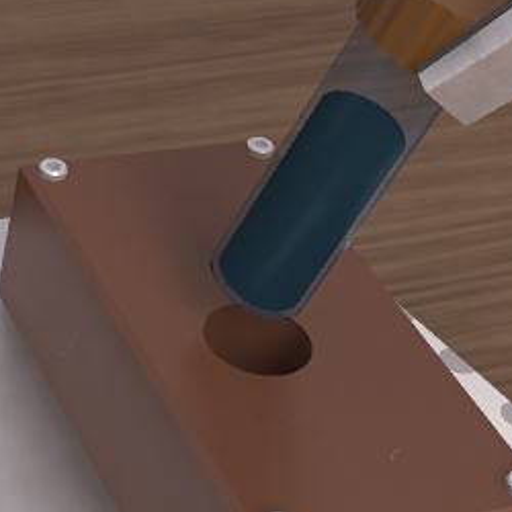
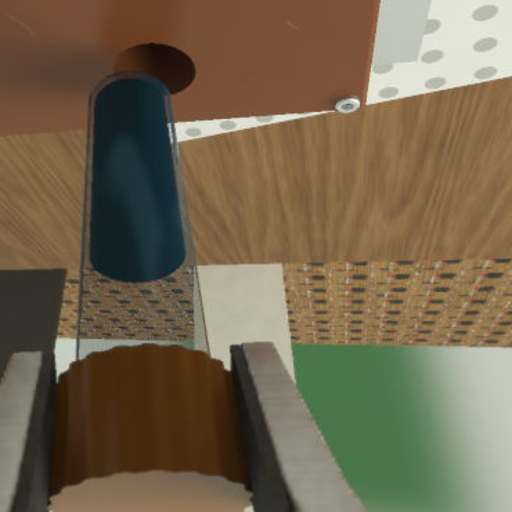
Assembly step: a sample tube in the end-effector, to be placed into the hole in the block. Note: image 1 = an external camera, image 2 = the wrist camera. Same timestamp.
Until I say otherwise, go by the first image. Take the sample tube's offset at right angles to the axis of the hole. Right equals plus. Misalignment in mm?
-3.1 mm

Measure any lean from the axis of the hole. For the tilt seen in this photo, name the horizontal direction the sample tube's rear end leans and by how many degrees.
Right, 15°

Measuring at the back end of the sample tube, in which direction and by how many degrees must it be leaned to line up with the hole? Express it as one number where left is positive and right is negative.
+15°

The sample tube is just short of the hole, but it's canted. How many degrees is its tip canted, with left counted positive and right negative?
+15°

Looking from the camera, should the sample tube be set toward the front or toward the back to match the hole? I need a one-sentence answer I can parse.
It should be set toward the front.
